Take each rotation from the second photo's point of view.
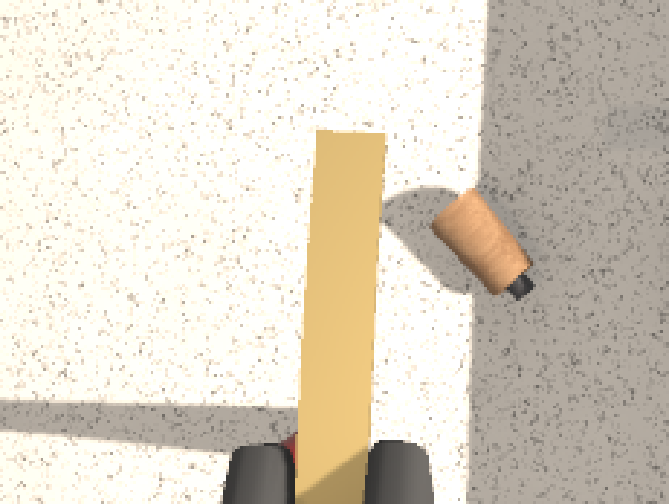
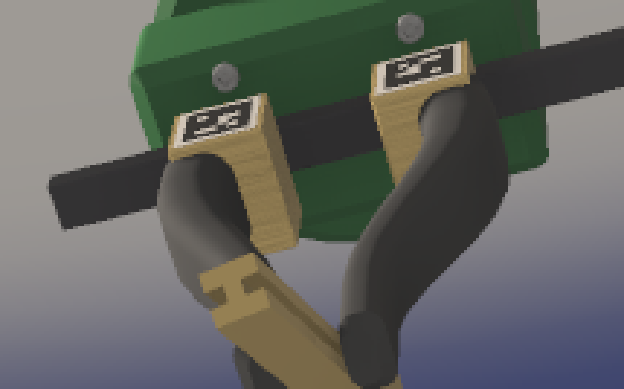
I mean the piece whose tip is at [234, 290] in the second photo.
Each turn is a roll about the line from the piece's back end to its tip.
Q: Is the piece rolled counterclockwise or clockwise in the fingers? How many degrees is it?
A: counterclockwise, 7.8°
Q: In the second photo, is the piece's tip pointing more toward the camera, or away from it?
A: toward
